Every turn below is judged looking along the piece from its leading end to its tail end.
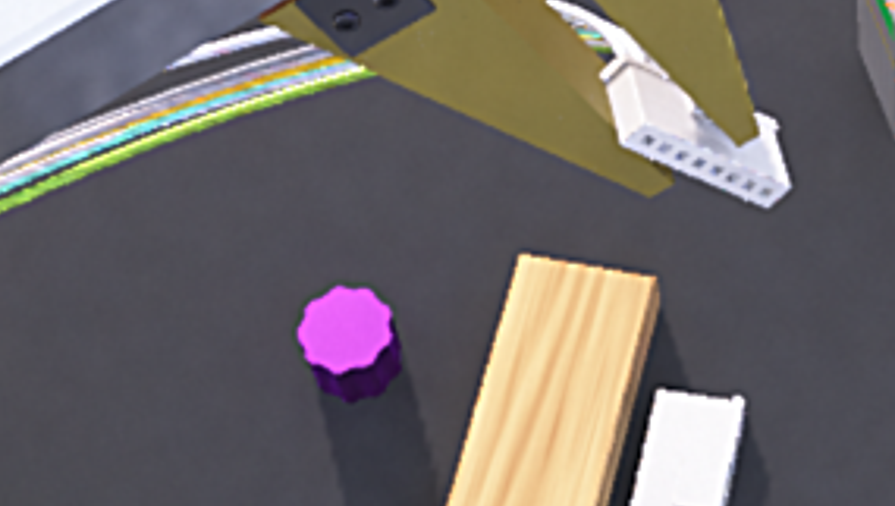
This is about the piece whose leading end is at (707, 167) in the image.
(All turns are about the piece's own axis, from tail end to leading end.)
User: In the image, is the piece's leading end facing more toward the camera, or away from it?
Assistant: Toward

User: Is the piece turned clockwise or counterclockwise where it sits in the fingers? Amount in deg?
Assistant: Counterclockwise, 18.5°
